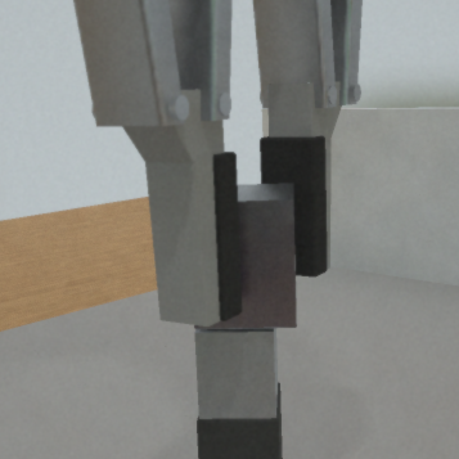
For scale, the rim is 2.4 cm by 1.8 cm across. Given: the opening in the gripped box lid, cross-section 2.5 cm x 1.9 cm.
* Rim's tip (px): x=237, y=317
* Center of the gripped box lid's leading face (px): x=248, y=311
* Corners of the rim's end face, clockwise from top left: x=205, y=305, x=275, y=303, x=273, y=331, x=194, y=333
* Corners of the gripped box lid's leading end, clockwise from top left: x=207, y=297, x=296, y=295, x=296, y=328, x=194, y=330
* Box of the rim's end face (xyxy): [194, 303, 275, 333]
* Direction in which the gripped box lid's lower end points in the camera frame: [0.04, 0.98, 0.22]
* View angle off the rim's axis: 74 deg
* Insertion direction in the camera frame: [0.04, 0.98, 0.22]
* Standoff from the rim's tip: 1.4 mm
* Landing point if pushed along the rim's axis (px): x=248, y=317
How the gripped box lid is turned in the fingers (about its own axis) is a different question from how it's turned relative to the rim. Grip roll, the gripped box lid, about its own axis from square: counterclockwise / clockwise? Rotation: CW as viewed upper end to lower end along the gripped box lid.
Counterclockwise
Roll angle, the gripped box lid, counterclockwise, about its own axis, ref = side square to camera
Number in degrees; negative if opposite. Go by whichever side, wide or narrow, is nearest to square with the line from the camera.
-4
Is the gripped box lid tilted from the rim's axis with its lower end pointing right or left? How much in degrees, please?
0 deg
